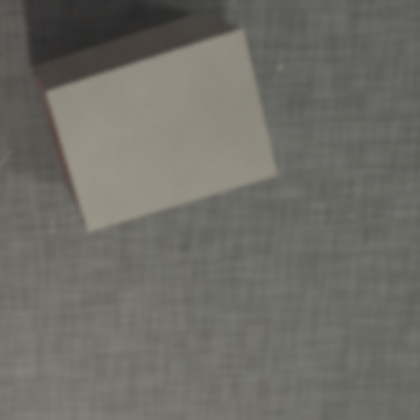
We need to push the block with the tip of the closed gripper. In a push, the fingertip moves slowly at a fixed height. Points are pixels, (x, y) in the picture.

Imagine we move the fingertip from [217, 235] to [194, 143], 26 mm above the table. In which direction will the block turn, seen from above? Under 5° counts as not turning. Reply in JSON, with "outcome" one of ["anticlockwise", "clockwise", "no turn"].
{"outcome": "anticlockwise"}
